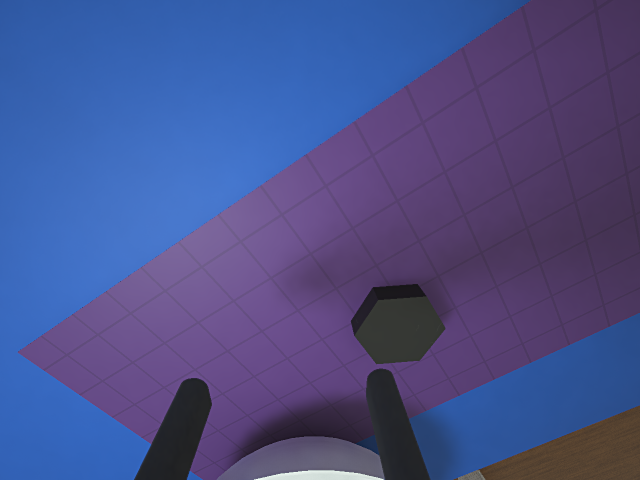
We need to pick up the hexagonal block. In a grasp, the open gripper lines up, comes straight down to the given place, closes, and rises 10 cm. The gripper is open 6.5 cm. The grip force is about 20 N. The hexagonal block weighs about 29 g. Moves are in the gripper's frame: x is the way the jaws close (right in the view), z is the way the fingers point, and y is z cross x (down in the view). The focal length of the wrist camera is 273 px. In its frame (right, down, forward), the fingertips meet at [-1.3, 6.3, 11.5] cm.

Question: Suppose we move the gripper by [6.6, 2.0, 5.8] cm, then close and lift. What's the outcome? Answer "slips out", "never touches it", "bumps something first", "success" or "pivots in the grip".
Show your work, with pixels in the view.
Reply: Open fingertips: [347, 330] and [445, 325]
Their height above the table: 0.8 cm
Way in: clear.
The fingers overlap it by 0.7 cm from their tips.
Width at the pads: 5.7 cm
Once gripped, the pads press on it head-on.
Weight: about 29 g
Center of mass: [396, 324], 0.2 cm horizontally from the middle of where it's gripped
The pads can hold that.
Answer: success
